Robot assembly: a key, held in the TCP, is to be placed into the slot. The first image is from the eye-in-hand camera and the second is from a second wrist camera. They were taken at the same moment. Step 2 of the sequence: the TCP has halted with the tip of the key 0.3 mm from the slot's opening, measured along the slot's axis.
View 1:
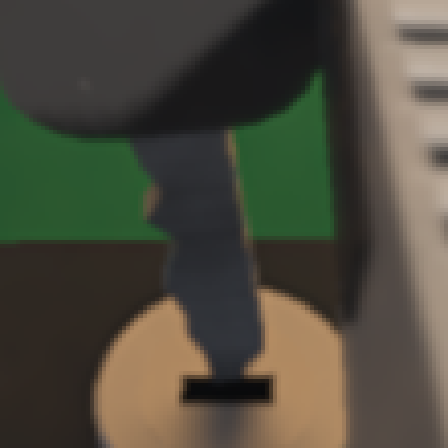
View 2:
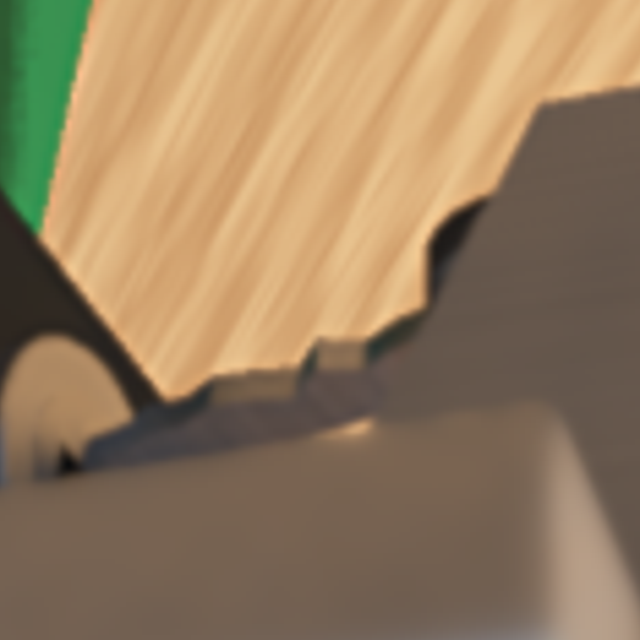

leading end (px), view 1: (225, 366)
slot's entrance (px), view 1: (227, 389)
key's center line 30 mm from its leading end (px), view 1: (161, 57)
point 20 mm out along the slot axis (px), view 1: (217, 202)
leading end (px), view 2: (90, 462)
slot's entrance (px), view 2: (83, 488)
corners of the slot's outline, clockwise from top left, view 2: (61, 440), (112, 500), (106, 536), (54, 476)
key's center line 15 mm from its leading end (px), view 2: (306, 391)
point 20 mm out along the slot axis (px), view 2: (389, 416)
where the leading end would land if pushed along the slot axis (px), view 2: (86, 463)
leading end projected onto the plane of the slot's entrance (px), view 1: (225, 368)
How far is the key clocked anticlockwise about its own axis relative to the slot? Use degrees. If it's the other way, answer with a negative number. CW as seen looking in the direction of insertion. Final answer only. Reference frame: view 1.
1
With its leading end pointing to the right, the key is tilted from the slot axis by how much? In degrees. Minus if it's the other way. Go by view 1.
5
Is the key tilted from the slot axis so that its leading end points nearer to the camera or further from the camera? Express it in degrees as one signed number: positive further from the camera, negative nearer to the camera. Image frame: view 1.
-1
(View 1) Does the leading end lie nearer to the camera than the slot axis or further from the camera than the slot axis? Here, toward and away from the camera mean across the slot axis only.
further
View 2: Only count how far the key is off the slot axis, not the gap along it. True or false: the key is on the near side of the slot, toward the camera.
False
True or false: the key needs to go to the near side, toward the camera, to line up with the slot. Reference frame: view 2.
True
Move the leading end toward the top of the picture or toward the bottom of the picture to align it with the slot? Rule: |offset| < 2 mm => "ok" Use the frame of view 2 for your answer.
ok
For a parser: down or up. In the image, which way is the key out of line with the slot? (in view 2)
up
